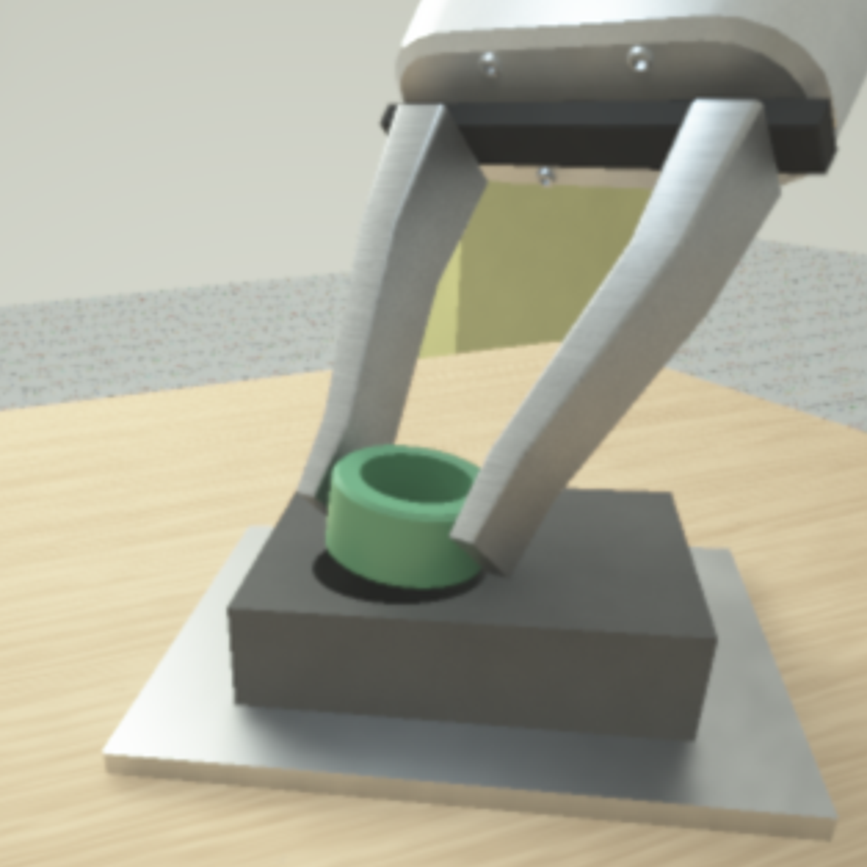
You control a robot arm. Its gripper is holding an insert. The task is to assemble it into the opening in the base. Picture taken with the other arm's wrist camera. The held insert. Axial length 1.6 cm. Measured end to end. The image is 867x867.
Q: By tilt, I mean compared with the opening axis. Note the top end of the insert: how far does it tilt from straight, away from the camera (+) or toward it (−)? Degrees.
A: -6°

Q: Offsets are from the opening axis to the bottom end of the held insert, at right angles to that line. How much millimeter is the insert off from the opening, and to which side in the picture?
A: 1 mm to the right

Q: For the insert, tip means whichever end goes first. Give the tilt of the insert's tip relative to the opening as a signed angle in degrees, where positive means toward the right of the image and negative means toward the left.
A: -7°

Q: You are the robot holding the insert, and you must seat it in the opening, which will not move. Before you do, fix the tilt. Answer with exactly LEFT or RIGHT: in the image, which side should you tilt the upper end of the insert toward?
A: LEFT

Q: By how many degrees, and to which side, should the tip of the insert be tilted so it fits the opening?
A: 7° to the right
